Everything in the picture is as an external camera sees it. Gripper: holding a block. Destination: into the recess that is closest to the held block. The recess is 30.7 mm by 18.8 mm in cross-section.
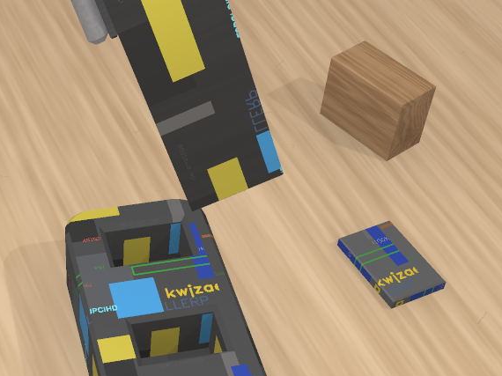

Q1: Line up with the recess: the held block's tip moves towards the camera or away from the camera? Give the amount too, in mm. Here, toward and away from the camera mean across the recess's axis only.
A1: Towards, 8.0 mm

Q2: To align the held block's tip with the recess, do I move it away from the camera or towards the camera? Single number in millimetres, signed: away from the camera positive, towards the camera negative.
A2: -8.0

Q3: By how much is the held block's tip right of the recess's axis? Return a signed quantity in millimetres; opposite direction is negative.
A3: +11.0

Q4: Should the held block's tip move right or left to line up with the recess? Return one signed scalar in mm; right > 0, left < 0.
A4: -11.0
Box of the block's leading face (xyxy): [182, 144, 281, 211]
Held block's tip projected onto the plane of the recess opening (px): (211, 320)
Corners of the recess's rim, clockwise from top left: (131, 320), (213, 308), (227, 347), (142, 361)
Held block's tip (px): (230, 177)
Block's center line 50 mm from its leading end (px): (182, 46)
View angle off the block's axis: 50°

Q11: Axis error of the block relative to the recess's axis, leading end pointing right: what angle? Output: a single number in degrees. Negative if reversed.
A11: +21

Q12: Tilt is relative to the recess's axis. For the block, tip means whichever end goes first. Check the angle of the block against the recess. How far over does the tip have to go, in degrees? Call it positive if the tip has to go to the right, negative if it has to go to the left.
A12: -21°
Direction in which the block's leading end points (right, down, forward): [0.36, 0.63, 0.69]
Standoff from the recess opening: 68.9 mm
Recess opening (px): (179, 334)
